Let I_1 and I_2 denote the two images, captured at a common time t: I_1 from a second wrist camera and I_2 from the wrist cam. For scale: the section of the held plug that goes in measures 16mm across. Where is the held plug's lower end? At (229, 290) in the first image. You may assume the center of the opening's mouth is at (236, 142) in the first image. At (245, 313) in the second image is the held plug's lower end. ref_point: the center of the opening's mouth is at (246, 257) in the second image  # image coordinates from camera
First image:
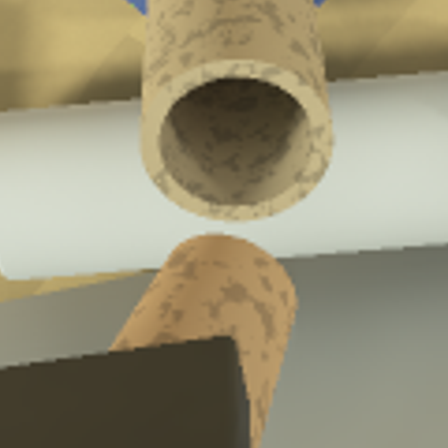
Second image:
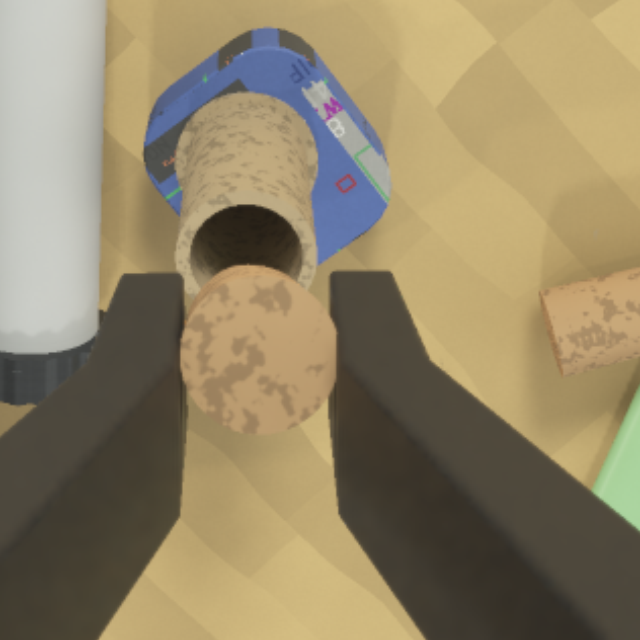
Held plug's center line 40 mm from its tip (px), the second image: (257, 349)
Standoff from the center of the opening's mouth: 24.0 mm
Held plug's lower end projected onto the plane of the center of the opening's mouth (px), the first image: (224, 144)
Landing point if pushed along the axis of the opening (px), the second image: (245, 249)
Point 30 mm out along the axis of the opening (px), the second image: (245, 340)
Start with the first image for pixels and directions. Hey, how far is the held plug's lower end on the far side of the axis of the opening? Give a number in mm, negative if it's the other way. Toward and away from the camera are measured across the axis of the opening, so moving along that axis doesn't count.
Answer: 0.2
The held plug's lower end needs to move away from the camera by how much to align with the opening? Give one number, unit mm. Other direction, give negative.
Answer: -0.2
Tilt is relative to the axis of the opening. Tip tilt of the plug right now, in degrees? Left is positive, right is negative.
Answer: -18°
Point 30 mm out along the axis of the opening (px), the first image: (244, 331)
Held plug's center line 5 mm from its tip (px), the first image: (213, 325)
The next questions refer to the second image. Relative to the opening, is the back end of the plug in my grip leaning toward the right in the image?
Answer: Yes
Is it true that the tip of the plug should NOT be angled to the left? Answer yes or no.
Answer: yes
